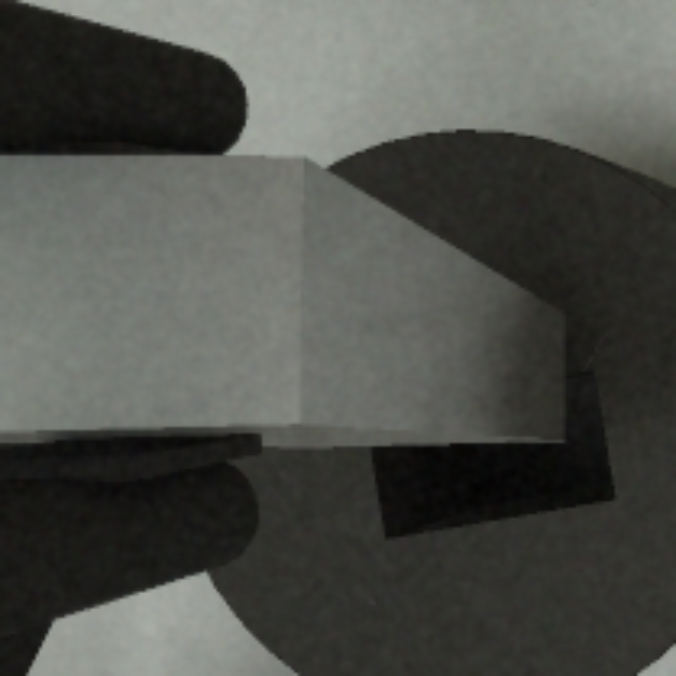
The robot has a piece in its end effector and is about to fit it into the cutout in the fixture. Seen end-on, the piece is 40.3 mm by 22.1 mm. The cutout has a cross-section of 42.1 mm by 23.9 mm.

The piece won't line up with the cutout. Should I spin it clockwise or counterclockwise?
Spin it 8° counterclockwise.

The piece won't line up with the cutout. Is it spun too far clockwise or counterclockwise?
It's spun 8° too far clockwise.

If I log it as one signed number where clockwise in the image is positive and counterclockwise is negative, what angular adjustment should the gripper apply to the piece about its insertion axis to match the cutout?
-8°

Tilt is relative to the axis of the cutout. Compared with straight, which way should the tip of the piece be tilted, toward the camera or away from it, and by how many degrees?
Toward the camera, 10°

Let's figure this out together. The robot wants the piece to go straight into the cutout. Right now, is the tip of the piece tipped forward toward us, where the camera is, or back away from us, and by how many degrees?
Back away from us, 10 degrees.

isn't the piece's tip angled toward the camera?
no

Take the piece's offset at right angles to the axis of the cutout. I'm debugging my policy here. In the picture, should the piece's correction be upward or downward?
Downward

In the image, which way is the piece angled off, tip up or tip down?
Tip down

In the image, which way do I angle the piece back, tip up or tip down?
Tip up

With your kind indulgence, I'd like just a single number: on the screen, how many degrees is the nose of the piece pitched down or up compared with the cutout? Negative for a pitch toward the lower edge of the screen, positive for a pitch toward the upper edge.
-4°
